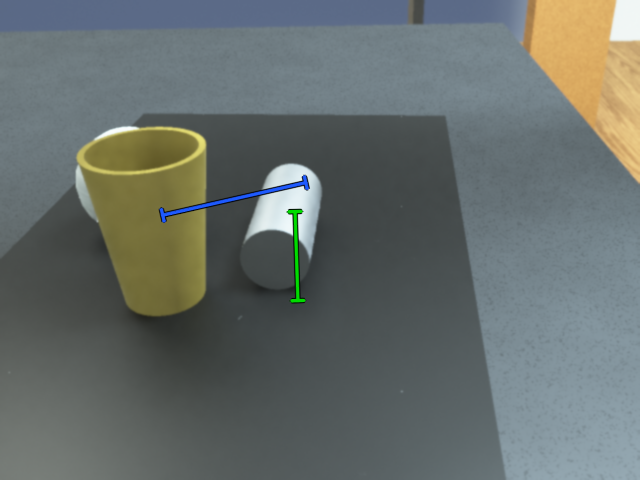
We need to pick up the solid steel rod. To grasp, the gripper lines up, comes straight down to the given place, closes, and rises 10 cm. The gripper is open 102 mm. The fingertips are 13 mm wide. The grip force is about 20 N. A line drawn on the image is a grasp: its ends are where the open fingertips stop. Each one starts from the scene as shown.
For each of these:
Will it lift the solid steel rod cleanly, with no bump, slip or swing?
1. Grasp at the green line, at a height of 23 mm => No.
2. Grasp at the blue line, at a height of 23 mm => No.
